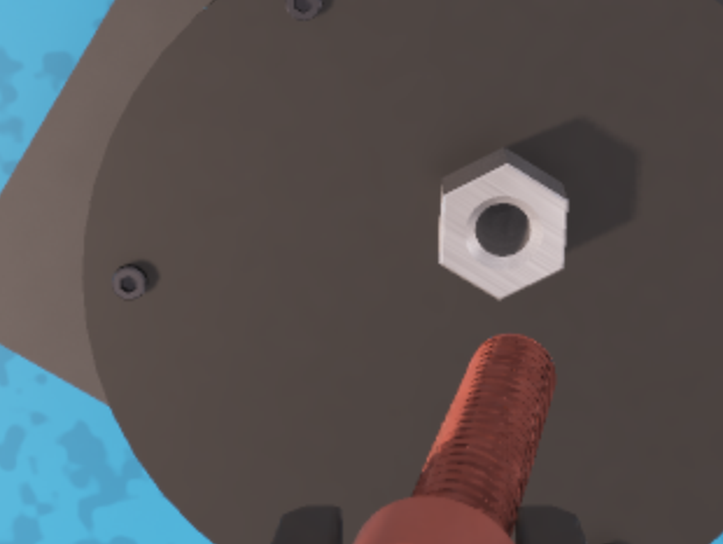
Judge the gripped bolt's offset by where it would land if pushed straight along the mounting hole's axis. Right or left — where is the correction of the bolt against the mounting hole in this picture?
Right
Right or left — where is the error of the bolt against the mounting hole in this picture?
Left
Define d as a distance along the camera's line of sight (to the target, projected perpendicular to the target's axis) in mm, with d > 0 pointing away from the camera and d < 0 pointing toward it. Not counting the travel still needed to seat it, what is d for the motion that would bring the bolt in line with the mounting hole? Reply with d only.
11.8
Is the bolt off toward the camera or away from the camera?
toward the camera
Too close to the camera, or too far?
Too close.
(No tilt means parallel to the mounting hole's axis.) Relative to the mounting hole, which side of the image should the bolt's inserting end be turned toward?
Left
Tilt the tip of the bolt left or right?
Left
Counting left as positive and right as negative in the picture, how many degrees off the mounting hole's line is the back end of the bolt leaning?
13°
